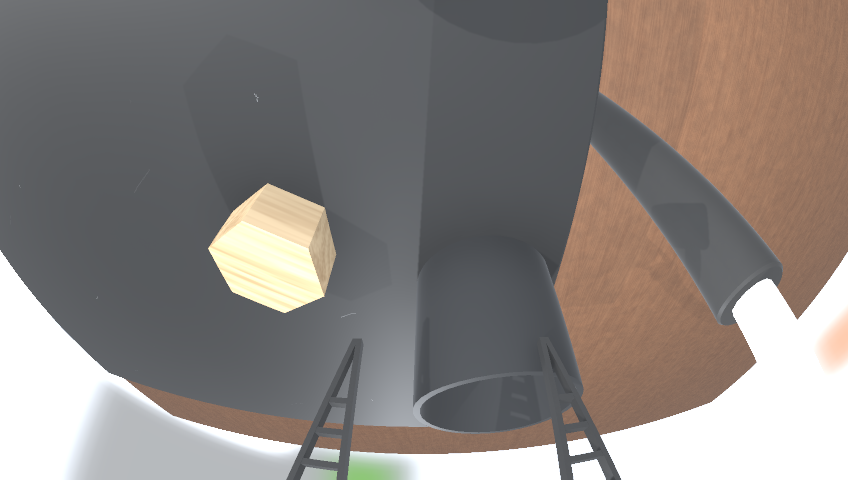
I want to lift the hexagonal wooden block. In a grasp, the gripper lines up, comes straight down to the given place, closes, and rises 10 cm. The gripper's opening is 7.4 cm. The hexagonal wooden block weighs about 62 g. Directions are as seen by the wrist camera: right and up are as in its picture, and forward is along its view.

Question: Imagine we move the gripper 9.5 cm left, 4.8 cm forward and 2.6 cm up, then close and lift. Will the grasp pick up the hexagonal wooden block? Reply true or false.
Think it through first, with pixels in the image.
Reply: Open fingertips: [227, 266] and [339, 269]
Their height above the table: 1.8 cm
Way in: clear.
The fingers overlap it by 1.5 cm from their tips.
Width at the pads: 5.9 cm
Once gripped, the pads press on it head-on.
Weight: about 62 g
Center of mass: [274, 251], 1.1 cm horizontally from the middle of where it's gripped
The pads can hold that.
Answer: true

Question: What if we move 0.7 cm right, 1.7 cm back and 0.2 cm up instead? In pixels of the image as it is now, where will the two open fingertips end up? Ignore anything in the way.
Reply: [372, 349] and [568, 345]

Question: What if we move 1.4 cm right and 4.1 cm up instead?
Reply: [395, 242] and [571, 242]

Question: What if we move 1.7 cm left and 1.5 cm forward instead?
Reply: [332, 330] and [492, 332]

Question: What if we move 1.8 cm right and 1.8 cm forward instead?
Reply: [407, 330] and [559, 327]

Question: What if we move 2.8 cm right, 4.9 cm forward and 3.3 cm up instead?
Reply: [428, 256] and [557, 256]

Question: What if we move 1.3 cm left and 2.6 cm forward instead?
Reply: [346, 325] and [496, 326]

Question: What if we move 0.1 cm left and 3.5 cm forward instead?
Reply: [372, 321] and [514, 321]

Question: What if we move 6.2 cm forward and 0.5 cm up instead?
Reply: [381, 303] and [504, 303]
